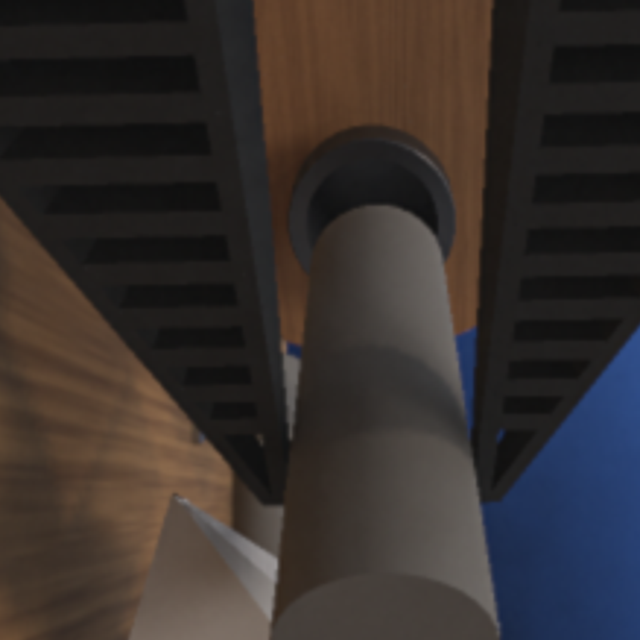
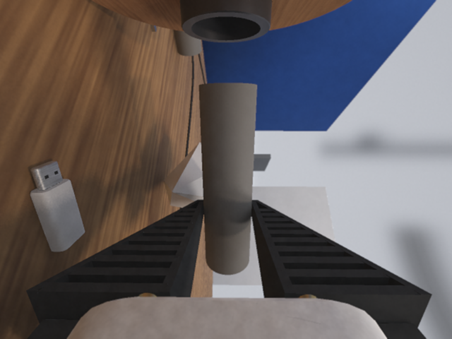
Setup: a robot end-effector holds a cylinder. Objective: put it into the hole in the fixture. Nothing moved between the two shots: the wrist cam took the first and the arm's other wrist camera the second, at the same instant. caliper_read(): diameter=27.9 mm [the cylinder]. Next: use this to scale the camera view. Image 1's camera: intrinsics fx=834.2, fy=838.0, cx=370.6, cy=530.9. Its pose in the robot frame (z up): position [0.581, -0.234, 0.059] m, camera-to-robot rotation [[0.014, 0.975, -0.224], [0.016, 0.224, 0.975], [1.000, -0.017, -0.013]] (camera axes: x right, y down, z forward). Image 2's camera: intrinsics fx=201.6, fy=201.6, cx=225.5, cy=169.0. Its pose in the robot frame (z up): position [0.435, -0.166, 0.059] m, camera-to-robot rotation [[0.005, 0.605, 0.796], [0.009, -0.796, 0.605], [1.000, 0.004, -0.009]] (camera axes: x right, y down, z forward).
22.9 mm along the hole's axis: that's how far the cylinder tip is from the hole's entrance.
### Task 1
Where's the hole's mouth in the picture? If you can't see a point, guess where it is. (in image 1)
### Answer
(372, 227)
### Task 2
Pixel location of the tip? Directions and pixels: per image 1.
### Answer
(376, 271)
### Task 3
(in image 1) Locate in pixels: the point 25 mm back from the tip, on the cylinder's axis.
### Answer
(378, 331)
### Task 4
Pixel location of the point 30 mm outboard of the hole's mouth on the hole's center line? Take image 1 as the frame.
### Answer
(372, 288)
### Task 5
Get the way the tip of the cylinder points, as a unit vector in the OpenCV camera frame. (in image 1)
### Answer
[0.00, -0.68, 0.74]
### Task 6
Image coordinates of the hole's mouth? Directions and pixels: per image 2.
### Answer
(225, 30)
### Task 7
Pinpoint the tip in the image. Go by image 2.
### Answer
(227, 85)
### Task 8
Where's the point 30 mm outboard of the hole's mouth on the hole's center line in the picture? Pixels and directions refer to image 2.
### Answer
(225, 101)
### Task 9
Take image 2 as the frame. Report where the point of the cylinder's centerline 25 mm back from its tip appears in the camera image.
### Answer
(227, 137)
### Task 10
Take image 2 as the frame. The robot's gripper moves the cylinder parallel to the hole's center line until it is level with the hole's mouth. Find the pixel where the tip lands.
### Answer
(228, 30)
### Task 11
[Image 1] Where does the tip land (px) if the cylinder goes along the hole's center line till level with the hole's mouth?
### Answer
(376, 226)
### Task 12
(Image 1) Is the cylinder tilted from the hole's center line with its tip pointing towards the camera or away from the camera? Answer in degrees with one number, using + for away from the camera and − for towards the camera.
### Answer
0
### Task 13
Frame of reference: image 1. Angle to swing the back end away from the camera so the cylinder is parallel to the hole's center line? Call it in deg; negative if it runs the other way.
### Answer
0
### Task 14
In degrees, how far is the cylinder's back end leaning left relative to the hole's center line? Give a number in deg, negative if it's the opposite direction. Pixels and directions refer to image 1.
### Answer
0
